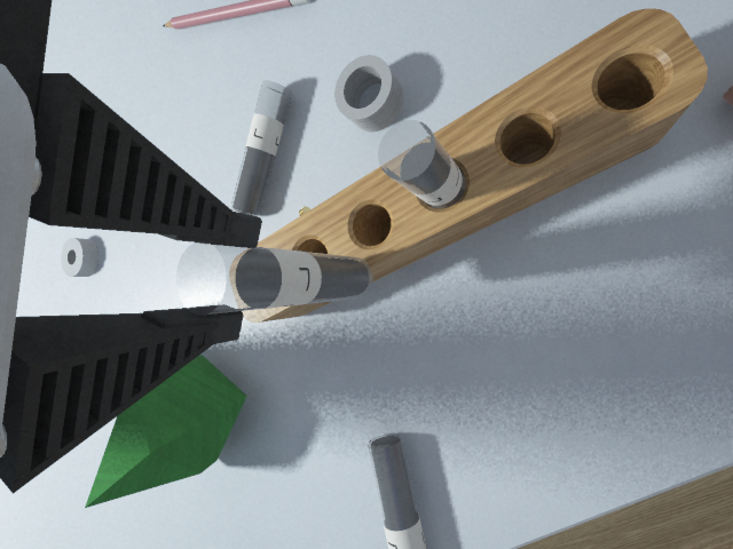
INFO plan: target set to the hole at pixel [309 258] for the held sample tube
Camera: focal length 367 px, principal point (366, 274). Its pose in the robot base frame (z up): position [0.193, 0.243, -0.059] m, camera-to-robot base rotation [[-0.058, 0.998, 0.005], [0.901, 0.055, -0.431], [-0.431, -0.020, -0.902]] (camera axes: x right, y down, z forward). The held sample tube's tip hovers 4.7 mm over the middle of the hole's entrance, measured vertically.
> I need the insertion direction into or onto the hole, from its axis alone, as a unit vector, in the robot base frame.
[0.00, 0.00, -1.00]
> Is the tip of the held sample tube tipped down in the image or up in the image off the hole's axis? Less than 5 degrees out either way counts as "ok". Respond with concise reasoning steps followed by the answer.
Tip at (355, 277)
50 mm back along its center line: (274, 278)
If it were straight, that would be at (278, 275)
The difference has a component of 2.7 px down in the image
At about 3.34 px/mm, that's 2.7 / 3.34 = 0.8 mm
Its rear end leans asin(0.8 / 50) = 1° that way, so its tip points up in the image
So: ok
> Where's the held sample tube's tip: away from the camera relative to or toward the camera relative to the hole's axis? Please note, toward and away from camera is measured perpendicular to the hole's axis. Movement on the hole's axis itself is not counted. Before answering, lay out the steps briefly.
Tip at (355, 277), hole at (309, 258)
Gap along the axis ≈ 4.7 mm
Pushed straight in, it lands at (360, 277)
Its miss has a component of 52.1 px toward the camera
Scale that way ≈ 1.93 px/mm
Offset = 52.1 / 1.93 = 27.0 mm
So: Toward
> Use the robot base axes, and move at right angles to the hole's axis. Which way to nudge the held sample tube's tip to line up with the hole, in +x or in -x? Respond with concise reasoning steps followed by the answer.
Move down in the image ≈ -7.2 mm, along [1.00, -0.02, 0.00]
Move away from the camera ≈ 27.0 mm, along [-0.02, -1.00, 0.00]
x: -7.2 × 1.0 + 27.0 × -0.02 = -7.7 mm
So: -x
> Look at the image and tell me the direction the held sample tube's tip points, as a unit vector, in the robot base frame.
[-0.02, 0.03, -1.00]
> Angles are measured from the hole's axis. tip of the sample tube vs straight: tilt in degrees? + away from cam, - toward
-2°
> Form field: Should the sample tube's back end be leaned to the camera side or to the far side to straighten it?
The back end should be leaned 2° to the camera side.
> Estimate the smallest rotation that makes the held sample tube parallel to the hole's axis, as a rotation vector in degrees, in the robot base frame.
[-2, -1, 0]
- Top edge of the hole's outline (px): (310, 238)
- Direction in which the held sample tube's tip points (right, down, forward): [0.46, 0.01, 0.89]
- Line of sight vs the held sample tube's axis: 29 degrees
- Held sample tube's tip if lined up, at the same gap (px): (303, 257)
